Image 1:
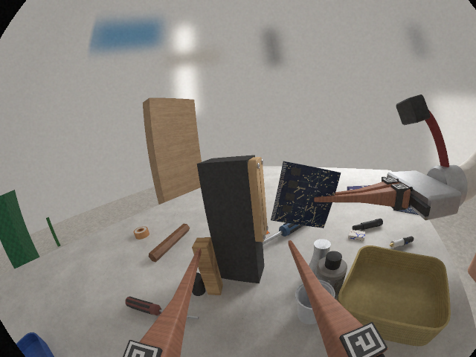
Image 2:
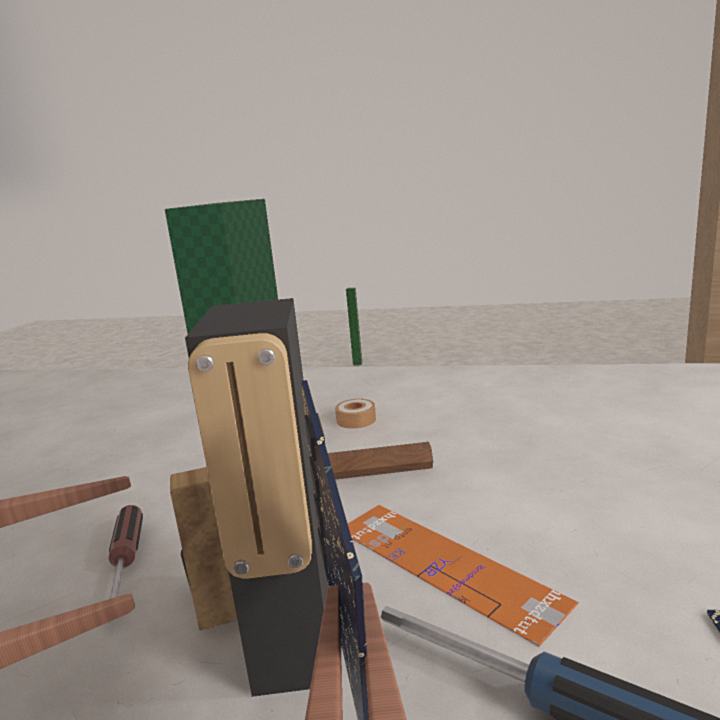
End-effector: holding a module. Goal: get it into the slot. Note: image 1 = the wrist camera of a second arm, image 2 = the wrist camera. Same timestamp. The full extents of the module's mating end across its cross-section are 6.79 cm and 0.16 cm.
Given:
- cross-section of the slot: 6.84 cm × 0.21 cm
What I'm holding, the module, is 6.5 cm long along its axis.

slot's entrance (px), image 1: [262, 200]
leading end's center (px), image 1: [276, 192]
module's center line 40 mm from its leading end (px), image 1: [312, 198]
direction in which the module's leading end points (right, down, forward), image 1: [-0.98, -0.17, 0.08]
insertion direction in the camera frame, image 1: [-0.96, 0.03, 0.28]
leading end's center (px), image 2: [314, 473]
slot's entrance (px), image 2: [246, 464]
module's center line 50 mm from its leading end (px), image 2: [349, 620]
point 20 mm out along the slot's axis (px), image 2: [237, 496]
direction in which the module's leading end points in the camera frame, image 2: [-0.23, -0.50, 0.83]
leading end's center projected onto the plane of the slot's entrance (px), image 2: [314, 456]
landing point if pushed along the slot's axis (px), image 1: [265, 192]
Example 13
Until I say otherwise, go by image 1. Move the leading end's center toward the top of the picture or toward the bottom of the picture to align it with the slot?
down
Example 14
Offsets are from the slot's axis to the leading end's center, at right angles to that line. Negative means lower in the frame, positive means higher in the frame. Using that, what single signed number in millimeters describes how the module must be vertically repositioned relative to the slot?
-7.9 mm
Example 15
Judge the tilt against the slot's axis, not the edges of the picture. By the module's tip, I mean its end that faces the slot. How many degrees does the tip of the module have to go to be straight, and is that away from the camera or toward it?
13°, away from the camera
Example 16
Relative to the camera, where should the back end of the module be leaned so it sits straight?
Toward the camera
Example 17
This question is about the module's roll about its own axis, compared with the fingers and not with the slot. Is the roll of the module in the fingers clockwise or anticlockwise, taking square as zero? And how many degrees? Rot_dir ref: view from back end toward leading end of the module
clockwise, 1 degree
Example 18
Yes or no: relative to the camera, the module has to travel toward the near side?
Yes
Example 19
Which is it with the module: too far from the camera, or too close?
Too far from the camera, 20.5 mm.
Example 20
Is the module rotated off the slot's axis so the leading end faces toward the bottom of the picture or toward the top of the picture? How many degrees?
up, 11 degrees
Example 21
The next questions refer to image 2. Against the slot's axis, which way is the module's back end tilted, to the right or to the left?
right
